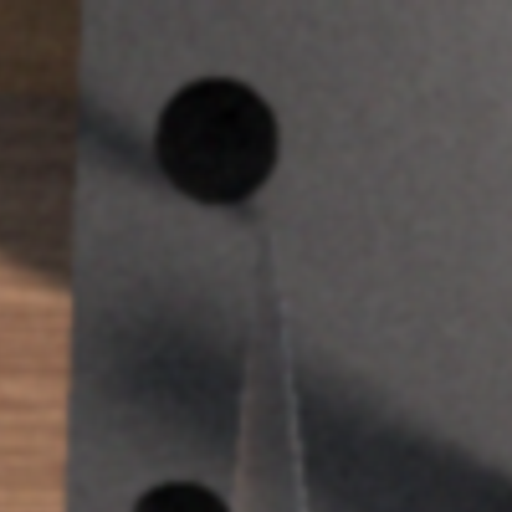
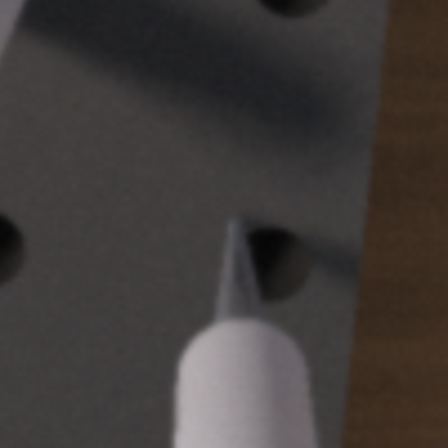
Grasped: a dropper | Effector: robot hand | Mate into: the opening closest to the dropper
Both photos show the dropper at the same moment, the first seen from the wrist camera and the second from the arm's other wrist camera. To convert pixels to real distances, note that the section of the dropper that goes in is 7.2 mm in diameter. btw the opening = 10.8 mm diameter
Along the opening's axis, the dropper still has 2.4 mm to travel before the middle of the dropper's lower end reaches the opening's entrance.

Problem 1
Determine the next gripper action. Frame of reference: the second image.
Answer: Shift the dropper 4.0 mm right and 7.2 mm away from the camera. Then guide it straight in.
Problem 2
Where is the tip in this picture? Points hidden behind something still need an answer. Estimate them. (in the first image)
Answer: (267,238)
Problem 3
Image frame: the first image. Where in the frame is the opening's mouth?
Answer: (217,142)
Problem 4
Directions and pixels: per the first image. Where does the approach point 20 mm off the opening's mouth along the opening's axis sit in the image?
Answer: (213,262)
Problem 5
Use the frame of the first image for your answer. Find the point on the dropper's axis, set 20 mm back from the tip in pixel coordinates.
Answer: (268,369)
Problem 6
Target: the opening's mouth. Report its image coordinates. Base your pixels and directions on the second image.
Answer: (269,265)
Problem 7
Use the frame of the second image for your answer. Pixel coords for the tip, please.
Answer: (235,222)
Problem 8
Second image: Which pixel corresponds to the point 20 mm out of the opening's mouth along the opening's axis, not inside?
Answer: (275,321)
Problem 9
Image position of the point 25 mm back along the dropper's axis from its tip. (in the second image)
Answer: (238,284)
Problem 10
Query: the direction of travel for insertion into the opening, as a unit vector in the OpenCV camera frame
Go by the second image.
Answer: [0.00, -0.46, 0.89]
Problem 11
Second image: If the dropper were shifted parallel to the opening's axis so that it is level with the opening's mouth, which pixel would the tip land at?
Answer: (235,216)
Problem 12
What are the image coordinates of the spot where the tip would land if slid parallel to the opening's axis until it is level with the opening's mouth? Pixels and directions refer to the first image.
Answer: (267,224)
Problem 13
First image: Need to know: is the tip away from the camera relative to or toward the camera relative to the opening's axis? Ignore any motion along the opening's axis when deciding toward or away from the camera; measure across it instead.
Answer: Away
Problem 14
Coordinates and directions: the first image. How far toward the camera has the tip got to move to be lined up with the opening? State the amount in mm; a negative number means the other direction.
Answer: +6.9
